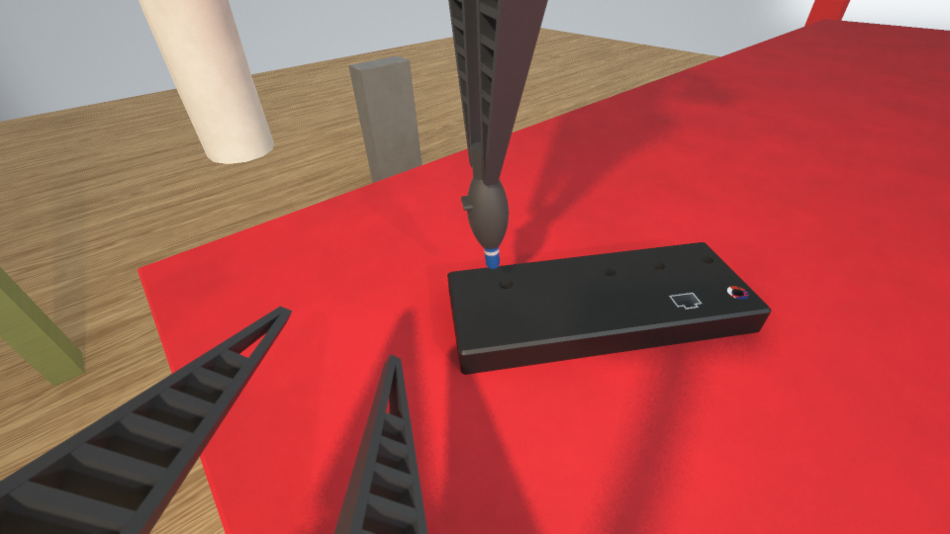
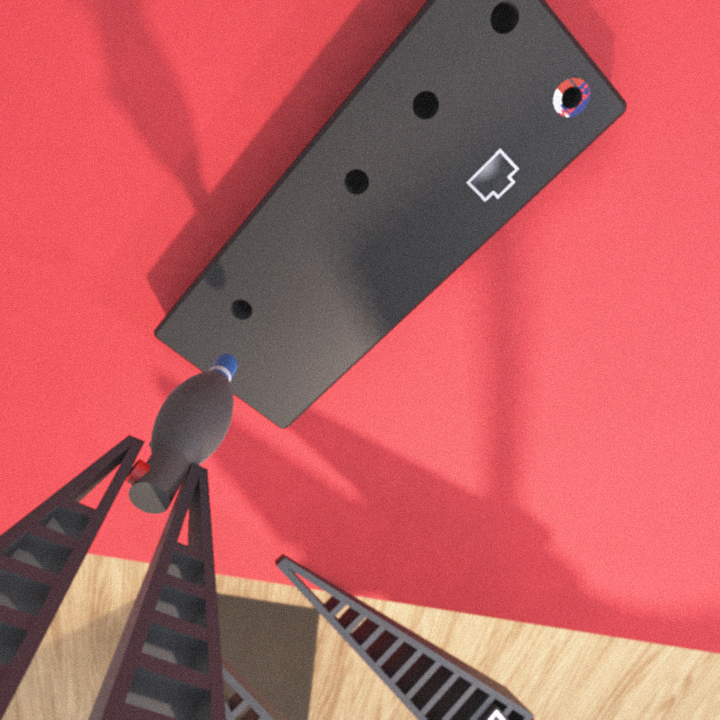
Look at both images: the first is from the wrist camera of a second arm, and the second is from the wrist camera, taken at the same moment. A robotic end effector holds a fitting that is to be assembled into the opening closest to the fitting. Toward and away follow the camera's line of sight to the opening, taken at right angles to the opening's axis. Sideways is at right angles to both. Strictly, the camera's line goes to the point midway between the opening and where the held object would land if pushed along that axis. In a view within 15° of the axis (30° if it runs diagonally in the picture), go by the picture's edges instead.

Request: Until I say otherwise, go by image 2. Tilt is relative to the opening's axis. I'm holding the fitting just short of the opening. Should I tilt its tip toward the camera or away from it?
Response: Away from the camera.
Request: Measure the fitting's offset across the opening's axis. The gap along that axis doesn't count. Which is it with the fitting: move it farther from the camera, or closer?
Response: Move it closer to the camera, 9.6 mm.
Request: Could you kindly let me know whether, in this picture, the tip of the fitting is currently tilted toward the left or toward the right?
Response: The tip is tilted toward the right.
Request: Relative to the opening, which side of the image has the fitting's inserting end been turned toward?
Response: Right
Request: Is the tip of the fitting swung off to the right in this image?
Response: Yes.
